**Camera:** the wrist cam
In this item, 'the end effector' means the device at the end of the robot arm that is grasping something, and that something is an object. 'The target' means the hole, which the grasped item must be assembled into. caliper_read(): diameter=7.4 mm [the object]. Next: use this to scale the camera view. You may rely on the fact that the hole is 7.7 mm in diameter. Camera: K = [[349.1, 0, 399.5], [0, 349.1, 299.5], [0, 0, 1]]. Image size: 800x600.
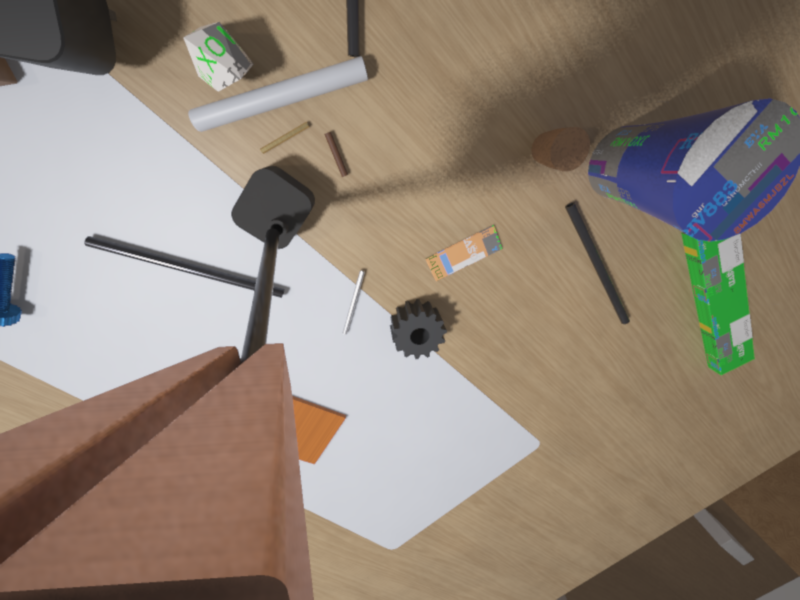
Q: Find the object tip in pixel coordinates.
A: [272, 234]

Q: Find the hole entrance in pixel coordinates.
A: [276, 229]

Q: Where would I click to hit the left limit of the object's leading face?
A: [266, 234]

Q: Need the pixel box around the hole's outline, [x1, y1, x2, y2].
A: [270, 223, 283, 235]

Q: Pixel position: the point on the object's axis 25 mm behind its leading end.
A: [269, 252]

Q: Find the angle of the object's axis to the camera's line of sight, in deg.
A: 22

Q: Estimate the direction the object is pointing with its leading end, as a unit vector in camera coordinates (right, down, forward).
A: [-0.24, -0.53, 0.82]

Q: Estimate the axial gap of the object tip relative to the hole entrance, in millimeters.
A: 11.5

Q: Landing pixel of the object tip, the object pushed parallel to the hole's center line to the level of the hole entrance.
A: [276, 229]

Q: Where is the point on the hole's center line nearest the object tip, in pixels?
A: [272, 234]

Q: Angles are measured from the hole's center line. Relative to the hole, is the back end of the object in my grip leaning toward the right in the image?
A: Yes

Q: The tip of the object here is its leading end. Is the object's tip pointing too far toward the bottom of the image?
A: No
